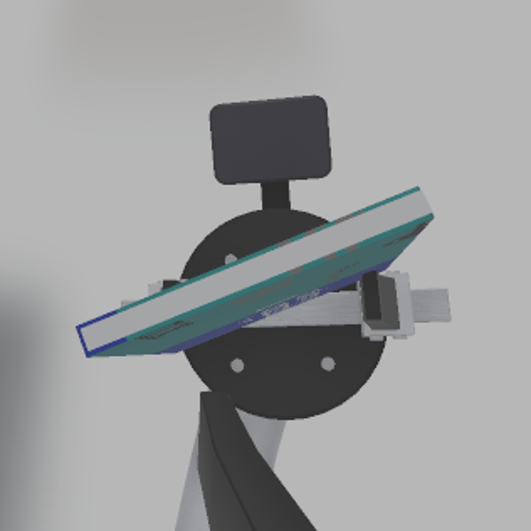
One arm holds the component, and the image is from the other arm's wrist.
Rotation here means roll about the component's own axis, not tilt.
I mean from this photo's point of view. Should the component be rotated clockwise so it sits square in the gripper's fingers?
Yes
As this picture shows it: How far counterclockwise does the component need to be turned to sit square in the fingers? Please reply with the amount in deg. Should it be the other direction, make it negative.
-19
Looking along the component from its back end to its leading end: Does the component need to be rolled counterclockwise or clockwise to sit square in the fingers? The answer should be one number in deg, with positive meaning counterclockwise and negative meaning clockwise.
19
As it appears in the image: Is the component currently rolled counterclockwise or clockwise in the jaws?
Counterclockwise
